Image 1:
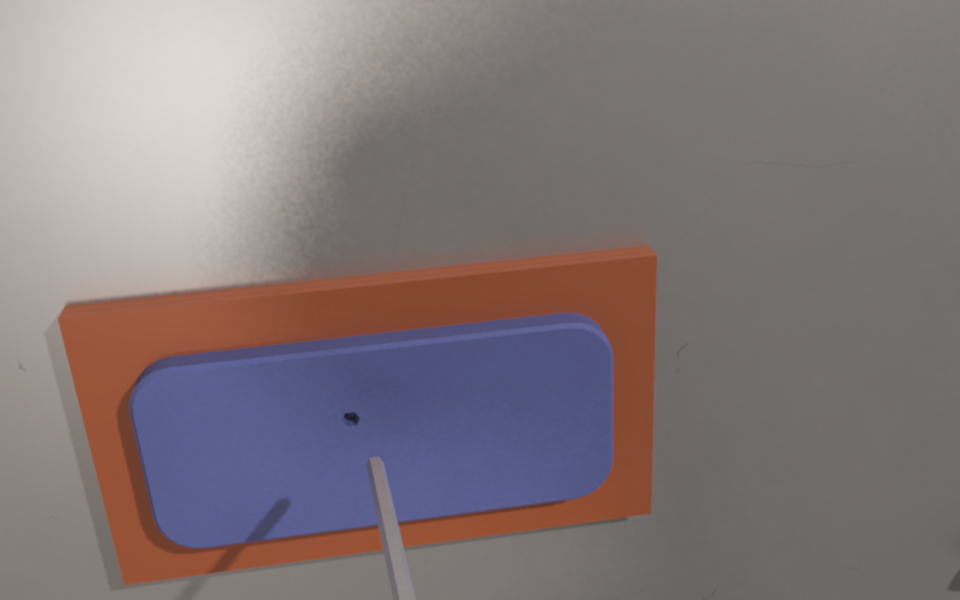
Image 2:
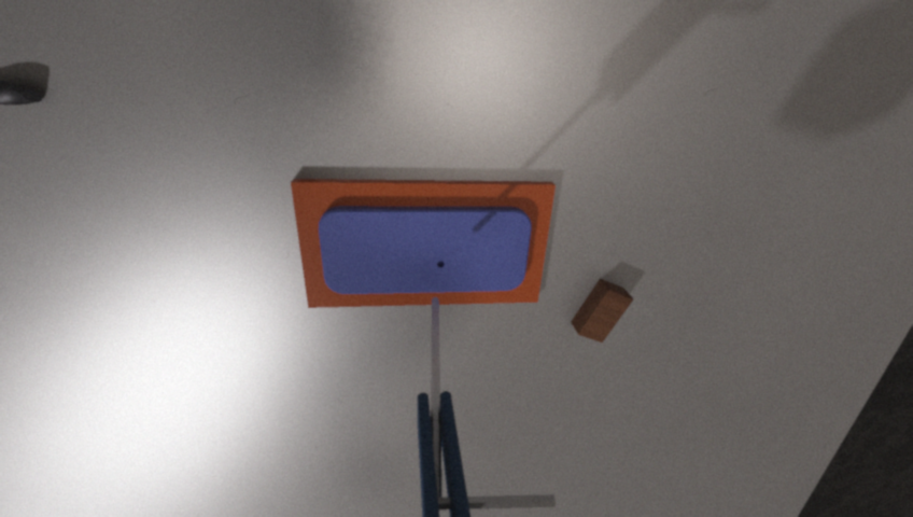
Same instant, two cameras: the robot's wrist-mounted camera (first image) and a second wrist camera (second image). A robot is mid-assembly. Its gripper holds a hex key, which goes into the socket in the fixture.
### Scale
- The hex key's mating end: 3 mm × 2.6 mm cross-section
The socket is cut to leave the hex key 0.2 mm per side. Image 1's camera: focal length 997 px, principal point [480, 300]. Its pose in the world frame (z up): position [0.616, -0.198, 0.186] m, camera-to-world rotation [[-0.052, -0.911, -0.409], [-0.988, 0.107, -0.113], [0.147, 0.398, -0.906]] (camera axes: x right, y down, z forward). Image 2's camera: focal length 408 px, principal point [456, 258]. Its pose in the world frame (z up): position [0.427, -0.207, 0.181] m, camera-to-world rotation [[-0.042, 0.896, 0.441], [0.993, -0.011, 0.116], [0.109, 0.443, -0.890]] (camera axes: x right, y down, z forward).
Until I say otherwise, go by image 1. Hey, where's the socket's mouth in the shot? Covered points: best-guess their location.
[350, 419]

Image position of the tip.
[374, 463]

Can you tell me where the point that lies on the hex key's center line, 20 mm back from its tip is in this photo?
[387, 523]

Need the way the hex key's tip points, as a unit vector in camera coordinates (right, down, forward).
[-0.20, -0.32, 0.93]

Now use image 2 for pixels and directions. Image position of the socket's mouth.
[440, 264]

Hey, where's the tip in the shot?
[435, 299]

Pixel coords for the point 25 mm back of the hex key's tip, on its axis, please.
[435, 340]

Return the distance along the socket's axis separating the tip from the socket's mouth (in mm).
23.7

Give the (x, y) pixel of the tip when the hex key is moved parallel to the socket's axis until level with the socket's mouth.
[432, 273]

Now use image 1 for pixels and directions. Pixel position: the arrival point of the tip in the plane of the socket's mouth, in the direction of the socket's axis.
[368, 398]

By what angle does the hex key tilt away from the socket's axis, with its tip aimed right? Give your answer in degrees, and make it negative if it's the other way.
-3.3

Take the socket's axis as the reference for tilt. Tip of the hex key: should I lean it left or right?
Right.

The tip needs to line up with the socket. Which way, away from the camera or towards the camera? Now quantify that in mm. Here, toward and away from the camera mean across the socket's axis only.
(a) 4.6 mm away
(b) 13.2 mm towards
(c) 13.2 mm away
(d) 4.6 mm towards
a

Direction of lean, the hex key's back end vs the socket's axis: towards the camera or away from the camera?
towards

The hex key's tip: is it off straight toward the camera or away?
Away, by 4.4°.

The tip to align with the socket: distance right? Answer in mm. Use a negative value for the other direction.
-3.9

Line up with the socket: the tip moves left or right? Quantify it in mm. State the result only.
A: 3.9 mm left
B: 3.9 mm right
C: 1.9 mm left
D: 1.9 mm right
A
